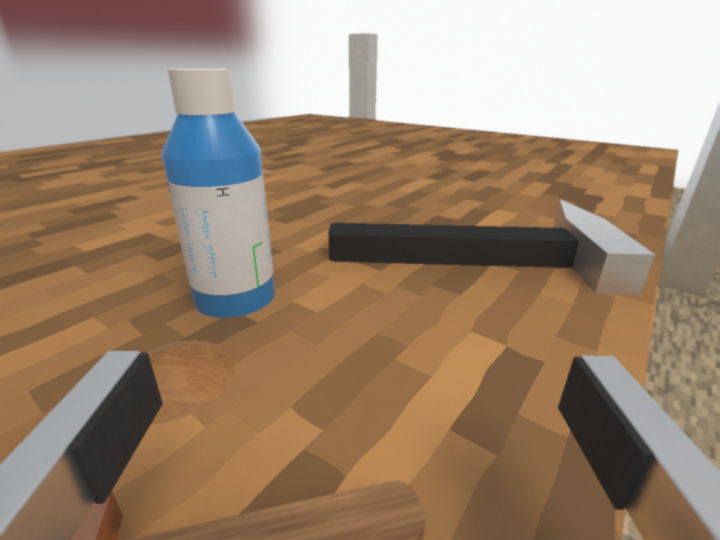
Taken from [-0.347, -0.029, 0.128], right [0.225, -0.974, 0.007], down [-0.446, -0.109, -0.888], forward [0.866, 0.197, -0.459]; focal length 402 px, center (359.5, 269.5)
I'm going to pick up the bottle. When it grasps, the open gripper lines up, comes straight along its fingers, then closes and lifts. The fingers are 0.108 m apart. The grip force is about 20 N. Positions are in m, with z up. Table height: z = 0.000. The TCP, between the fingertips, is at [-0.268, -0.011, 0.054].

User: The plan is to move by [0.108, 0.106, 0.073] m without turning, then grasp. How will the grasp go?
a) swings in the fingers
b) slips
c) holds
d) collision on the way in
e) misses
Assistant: c

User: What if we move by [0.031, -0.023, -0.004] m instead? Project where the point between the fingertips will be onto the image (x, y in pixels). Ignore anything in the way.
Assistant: [450, 335]

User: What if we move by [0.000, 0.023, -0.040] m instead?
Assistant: [288, 463]
